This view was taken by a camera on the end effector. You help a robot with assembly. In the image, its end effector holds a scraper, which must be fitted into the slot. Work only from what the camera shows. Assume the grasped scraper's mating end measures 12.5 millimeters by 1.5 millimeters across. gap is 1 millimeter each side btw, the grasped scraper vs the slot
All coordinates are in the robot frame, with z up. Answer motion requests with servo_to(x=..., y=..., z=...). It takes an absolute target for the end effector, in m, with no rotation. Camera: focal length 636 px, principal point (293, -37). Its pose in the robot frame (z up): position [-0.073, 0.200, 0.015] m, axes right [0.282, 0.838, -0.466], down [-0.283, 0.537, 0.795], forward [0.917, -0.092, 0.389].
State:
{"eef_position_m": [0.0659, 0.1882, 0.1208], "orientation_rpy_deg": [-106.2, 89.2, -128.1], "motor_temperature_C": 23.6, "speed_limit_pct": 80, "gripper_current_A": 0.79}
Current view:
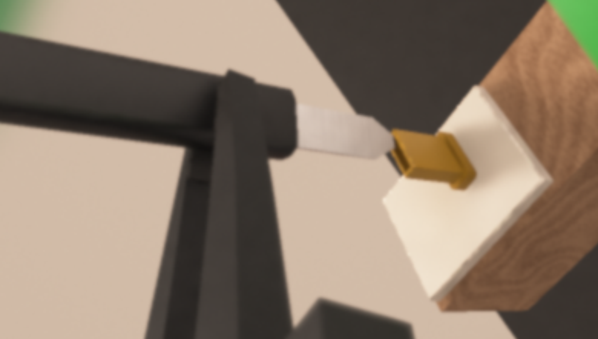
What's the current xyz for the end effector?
[0.0659, 0.1882, 0.1208]
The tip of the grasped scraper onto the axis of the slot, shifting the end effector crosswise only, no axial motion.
servo_to(x=0.0769, y=0.1796, z=0.1386)
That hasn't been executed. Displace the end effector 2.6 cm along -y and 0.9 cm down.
servo_to(x=0.0659, y=0.1622, z=0.1118)
